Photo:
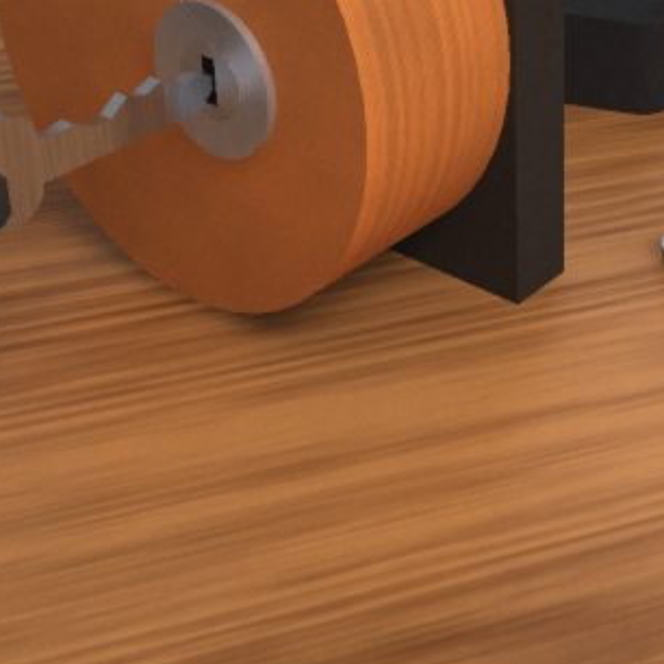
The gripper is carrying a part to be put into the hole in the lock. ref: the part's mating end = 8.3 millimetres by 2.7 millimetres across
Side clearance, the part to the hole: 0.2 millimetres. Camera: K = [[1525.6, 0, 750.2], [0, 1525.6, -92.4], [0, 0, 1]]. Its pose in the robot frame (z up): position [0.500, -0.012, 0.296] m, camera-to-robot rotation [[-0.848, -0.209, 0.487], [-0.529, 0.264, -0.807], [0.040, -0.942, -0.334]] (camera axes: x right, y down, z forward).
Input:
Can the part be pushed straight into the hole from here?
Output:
No. Shift the part 0.5 mm towards the camera. Then guide it straight in.
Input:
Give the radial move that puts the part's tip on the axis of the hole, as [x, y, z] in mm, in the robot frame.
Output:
[-0.6, 0.0, 0.0]
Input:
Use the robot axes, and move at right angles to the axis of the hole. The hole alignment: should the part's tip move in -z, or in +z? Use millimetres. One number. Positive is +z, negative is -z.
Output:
0.0
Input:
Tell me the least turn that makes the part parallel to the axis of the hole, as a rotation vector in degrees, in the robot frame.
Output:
[0, 0, 0]
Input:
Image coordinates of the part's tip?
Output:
x=206, y=80
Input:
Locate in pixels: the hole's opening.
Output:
x=209, y=80
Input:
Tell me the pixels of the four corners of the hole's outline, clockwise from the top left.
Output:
x=201, y=54, x=213, y=59, x=217, y=107, x=205, y=102
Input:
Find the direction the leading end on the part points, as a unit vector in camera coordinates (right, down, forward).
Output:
[0.53, -0.27, 0.80]
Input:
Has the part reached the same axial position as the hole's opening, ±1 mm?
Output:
yes
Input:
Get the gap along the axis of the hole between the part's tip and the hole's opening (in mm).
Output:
0.2
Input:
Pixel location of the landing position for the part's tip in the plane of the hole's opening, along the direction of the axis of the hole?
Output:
x=207, y=80
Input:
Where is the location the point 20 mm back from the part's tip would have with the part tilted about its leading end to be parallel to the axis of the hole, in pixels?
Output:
x=100, y=126
